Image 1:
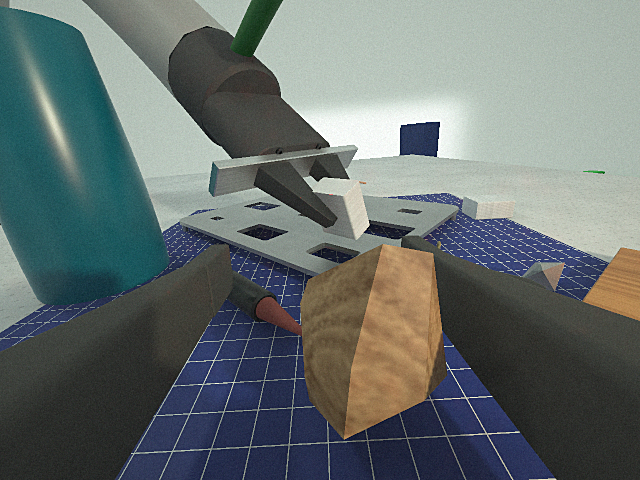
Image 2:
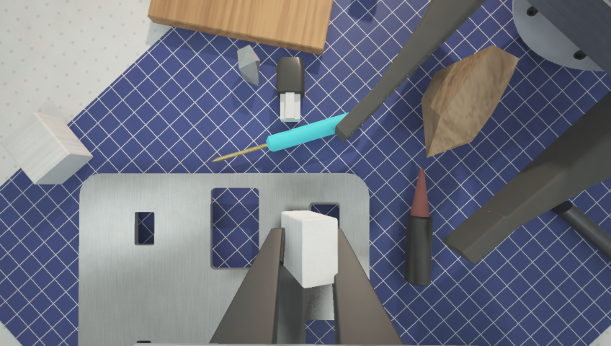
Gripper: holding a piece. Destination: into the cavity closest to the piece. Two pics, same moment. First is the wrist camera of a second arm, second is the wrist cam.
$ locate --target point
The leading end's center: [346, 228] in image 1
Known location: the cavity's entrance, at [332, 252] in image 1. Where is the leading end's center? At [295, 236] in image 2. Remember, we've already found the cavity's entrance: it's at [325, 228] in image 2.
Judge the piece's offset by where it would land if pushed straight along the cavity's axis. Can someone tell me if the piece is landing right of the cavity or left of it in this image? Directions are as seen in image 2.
It's landing left of it.

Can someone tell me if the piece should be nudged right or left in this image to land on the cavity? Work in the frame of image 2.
It should be nudged right.

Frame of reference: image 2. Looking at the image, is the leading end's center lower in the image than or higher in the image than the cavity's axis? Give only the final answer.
Lower

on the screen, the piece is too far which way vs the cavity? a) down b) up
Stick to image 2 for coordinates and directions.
a

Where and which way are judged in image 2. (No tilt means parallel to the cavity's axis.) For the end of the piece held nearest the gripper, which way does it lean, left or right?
right

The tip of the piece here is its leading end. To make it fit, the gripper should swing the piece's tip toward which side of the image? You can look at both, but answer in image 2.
Right
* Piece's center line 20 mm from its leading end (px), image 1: [337, 202]
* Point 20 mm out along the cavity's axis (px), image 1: [330, 220]
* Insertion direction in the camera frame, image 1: [0.07, 0.93, 0.36]
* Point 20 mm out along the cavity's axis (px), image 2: [329, 237]
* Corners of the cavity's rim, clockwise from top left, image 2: [311, 204], [340, 204], [340, 253], [311, 253]
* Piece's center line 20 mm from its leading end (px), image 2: [310, 245]
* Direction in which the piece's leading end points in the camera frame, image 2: [-0.36, 0.02, 0.93]
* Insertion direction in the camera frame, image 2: [0.01, 0.01, 1.00]
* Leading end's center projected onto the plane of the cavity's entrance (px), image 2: [296, 232]
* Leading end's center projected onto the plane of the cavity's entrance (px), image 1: [346, 242]

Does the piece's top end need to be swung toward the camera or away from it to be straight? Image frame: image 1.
The top end needs to be swung away from the camera.

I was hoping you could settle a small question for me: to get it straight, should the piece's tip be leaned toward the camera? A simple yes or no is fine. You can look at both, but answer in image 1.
Yes

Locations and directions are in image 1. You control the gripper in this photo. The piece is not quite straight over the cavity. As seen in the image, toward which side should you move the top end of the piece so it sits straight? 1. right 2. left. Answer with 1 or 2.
1

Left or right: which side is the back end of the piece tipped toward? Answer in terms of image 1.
Left
